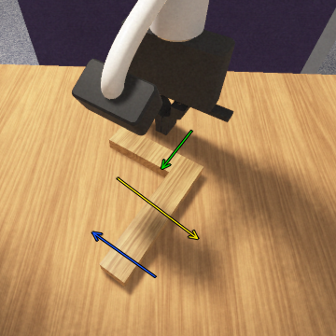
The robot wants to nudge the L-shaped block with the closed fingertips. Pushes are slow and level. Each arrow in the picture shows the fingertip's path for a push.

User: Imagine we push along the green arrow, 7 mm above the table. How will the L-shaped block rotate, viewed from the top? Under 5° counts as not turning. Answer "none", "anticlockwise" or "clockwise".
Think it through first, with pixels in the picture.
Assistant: The push goes from (191, 131) to (162, 168).
In the picture, it goes mostly down.
The center of mass is at (151, 188).
The push's line passes through the center of mass.
Pushing down, through the center of mass, slides it with almost no turn.
Answer: none
